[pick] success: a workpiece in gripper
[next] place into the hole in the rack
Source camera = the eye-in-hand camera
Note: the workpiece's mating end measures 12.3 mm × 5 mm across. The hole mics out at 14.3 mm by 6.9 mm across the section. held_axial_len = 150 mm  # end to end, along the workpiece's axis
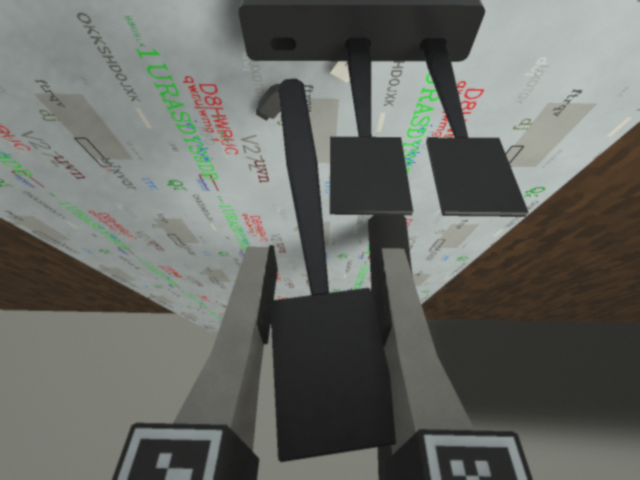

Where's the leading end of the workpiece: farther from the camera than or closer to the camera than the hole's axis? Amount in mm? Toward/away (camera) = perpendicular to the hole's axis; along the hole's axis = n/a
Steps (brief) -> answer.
Leading end at (290,81), hole at (283,44)
Gap along the axis ≈ 38.7 mm
Pushed straight in, it lands at (295,39)
Its miss has a component of 7.5 px closer to the camera
Scale that way ≈ 1.89 px/mm
Offset = 7.5 / 1.89 = 4.0 mm
Answer: Closer, 4.0 mm
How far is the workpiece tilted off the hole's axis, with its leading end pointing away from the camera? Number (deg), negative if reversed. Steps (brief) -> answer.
Leading end at (290,81)
50 mm back along its center line: (300,155)
If it were straight, that would be at (282,156)
The difference has a component of 3.6 px closer to the camera
At about 1.86 px/mm, that's 3.6 / 1.86 = 1.9 mm
Its rear end leans asin(1.9 / 50) = 2° that way, so its leading end points farther from the camera
Answer: 2
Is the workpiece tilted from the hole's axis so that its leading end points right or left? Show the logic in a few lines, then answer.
Leading end at (290,81)
50 mm back along its center line: (300,155)
If it were straight, that would be at (282,156)
The difference has a component of 18.2 px right
At about 2.53 px/mm, that's 18.2 / 2.53 = 7.2 mm
Its rear end leans asin(7.2 / 50) = 8° that way, so its leading end points left
Answer: Left
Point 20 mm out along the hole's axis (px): (280,64)
